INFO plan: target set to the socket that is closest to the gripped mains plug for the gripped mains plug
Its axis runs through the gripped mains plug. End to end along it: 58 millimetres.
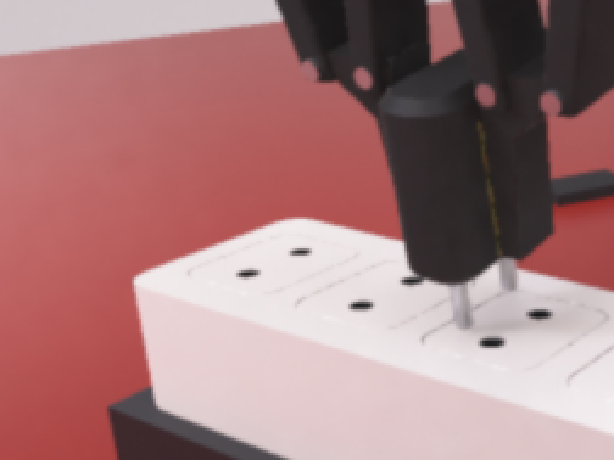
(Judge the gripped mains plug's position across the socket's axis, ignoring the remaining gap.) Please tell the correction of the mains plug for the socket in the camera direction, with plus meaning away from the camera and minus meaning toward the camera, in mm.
-6.6 mm

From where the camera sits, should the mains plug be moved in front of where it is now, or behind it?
in front

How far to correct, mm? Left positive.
-6.6 mm

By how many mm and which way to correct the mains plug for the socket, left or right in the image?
6.6 mm right

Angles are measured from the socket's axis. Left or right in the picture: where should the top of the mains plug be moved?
Right

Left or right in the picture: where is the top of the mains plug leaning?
Left

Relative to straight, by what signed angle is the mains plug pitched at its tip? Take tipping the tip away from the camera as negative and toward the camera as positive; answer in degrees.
-7°
